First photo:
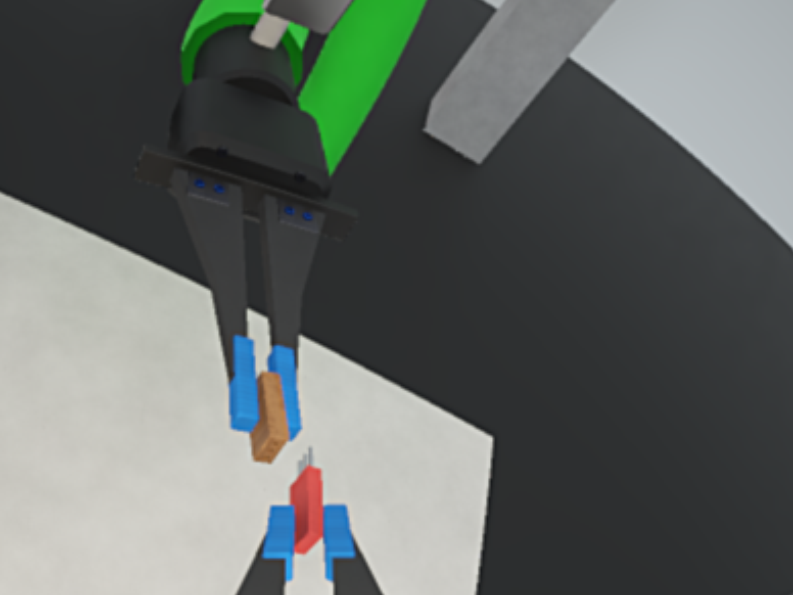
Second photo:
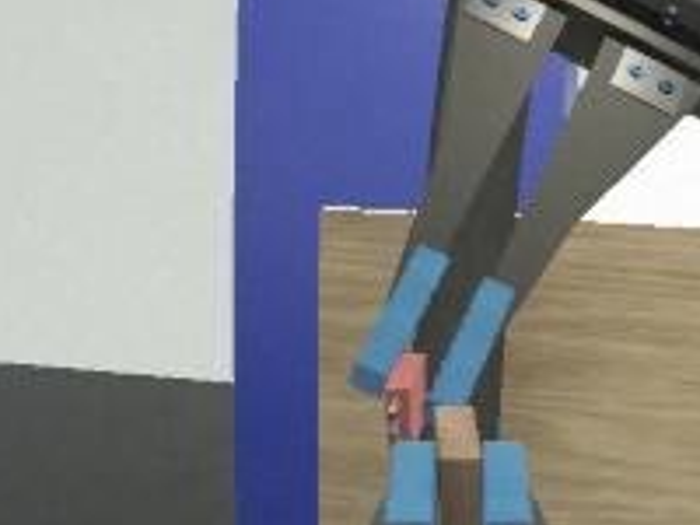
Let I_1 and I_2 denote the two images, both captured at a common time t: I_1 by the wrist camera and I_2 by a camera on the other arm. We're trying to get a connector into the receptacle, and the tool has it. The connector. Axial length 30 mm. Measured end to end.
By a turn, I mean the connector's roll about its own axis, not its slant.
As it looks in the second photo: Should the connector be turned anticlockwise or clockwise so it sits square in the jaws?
Clockwise
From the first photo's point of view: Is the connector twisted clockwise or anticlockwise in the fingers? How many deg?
Clockwise, 27°
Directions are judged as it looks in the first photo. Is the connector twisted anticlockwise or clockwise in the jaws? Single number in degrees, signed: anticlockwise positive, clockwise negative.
-27
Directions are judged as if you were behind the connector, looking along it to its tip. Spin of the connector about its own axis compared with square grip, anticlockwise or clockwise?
Clockwise
